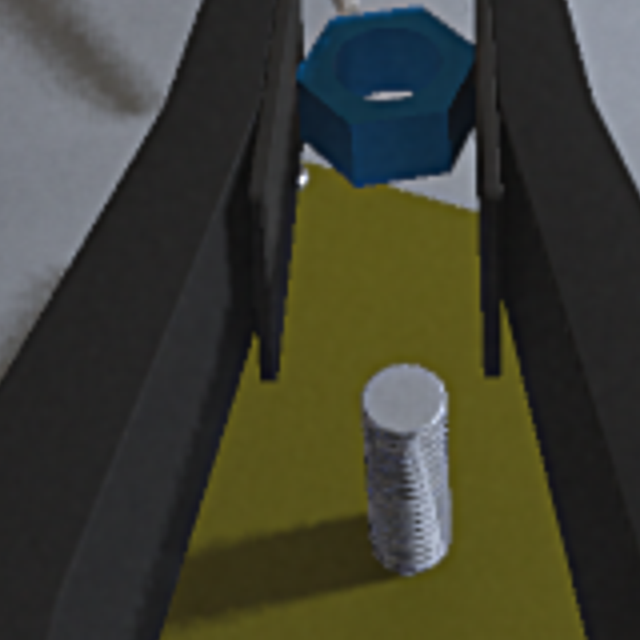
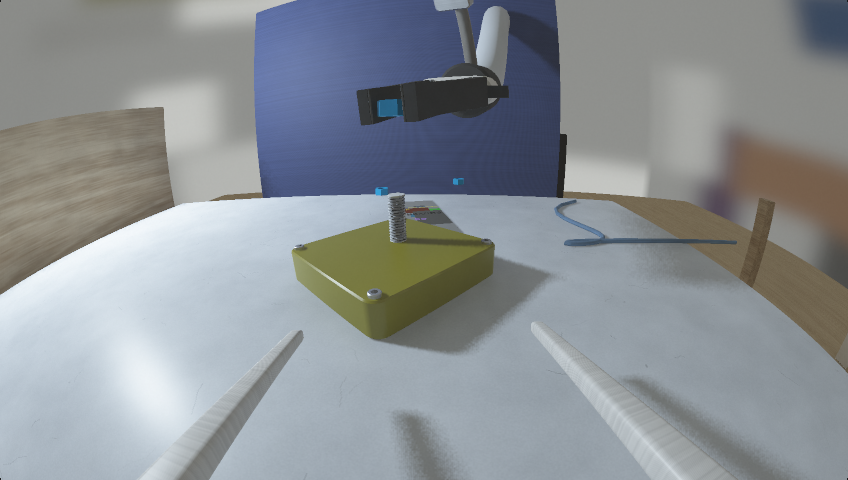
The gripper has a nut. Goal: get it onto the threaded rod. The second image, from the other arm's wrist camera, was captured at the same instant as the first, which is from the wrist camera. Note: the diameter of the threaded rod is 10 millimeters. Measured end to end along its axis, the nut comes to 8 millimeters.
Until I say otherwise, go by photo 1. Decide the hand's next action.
It's lined up and straight, so guide it straight on.
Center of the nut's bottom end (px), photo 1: (391, 127)
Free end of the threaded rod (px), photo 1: (403, 397)
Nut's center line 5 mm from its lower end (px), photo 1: (389, 89)
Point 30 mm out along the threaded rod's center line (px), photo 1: (394, 214)
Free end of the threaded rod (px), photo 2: (396, 194)
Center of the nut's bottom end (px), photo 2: (393, 116)
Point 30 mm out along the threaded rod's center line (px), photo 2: (394, 139)
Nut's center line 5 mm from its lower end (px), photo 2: (393, 106)
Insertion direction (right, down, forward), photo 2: [0.02, 0.94, 0.34]
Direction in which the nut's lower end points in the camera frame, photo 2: [0.01, 0.93, 0.38]
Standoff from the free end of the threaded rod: 42.8 mm
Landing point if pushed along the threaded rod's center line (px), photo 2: (396, 194)
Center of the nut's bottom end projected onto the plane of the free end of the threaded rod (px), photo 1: (404, 399)
